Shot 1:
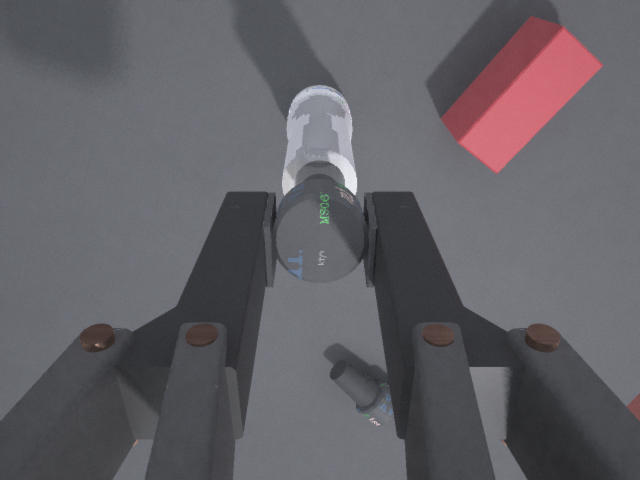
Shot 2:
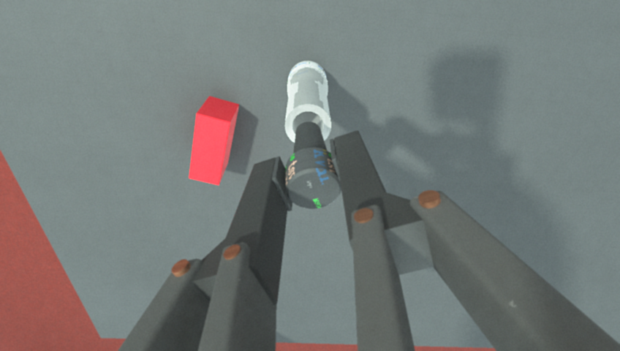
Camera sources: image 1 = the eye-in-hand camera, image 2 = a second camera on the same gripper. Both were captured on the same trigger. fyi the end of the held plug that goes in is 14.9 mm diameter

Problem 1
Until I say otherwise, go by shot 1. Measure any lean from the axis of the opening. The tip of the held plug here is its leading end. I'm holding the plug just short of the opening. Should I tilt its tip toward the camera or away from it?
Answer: Toward the camera.
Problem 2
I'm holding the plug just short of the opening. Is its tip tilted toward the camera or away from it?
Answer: Away from the camera.
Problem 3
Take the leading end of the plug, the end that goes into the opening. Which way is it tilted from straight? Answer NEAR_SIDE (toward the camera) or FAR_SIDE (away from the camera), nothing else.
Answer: FAR_SIDE
